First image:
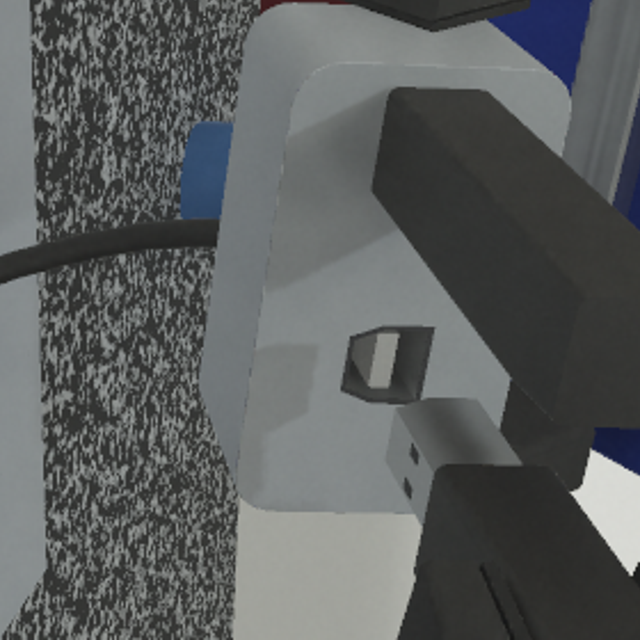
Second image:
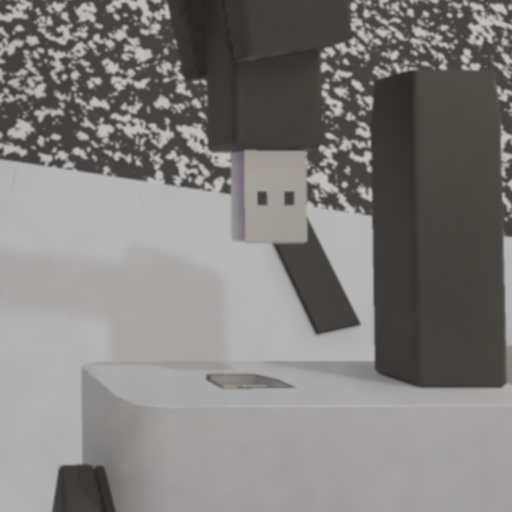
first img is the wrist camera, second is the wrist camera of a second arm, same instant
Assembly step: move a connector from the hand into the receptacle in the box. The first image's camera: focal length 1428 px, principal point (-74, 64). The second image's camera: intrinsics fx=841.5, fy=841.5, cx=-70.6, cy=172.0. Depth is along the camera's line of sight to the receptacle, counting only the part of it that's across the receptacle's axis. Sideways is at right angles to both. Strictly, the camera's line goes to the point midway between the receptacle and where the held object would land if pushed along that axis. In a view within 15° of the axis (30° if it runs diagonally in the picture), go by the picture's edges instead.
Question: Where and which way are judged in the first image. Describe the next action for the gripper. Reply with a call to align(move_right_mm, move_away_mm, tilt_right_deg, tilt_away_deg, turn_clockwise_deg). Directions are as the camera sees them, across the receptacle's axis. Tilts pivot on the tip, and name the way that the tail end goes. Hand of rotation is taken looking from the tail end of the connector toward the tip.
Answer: align(0.0, 4.8, 0, 0, 0)
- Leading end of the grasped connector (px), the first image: (428, 433)
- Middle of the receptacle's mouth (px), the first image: (386, 364)
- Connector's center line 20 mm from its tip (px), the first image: (522, 586)
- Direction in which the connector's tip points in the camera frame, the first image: [-0.04, -0.35, 0.94]
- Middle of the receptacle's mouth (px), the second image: (244, 381)
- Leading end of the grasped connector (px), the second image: (263, 242)
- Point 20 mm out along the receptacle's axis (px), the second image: (242, 223)
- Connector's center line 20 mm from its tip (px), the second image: (262, 90)
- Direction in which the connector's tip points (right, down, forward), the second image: [-0.01, 1.00, -0.04]
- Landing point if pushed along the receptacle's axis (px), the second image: (265, 376)
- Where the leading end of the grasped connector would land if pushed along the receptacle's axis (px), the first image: (366, 331)
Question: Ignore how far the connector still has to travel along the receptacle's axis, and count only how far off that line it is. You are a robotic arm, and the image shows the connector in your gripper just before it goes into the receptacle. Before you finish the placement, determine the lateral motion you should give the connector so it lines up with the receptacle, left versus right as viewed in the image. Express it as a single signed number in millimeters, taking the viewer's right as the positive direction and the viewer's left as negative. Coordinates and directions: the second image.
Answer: -2.5 mm
